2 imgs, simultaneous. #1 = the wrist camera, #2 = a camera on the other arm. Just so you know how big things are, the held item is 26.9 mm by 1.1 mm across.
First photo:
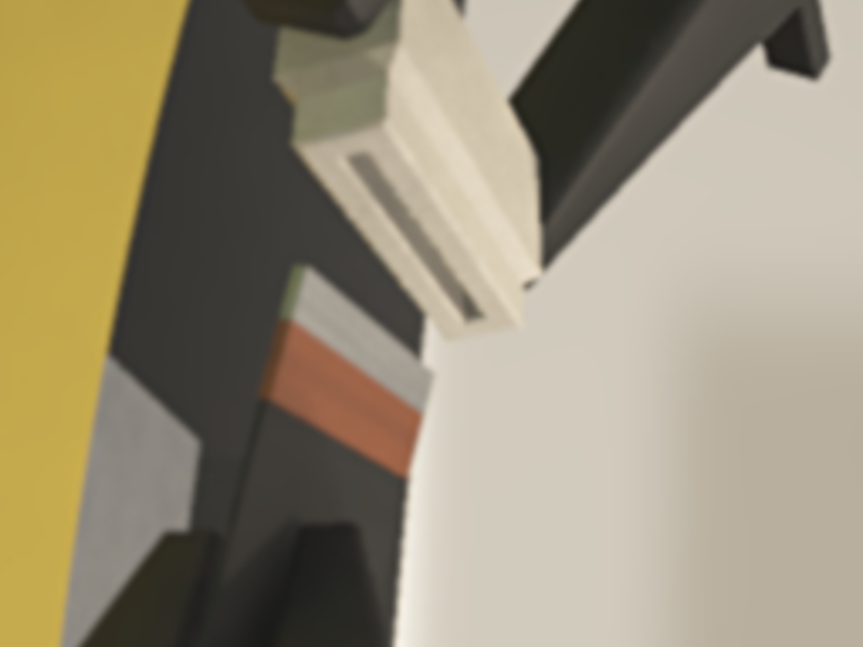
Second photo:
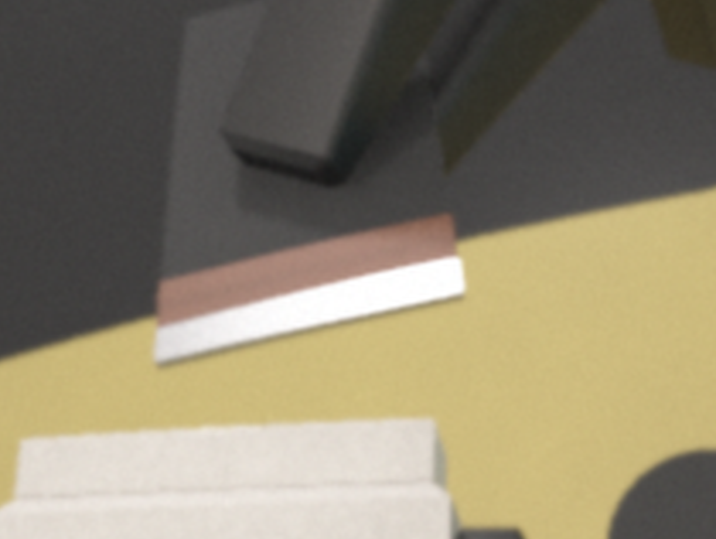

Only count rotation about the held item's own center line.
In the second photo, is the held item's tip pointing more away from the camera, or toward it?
Toward
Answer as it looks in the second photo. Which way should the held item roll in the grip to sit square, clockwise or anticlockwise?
Anticlockwise
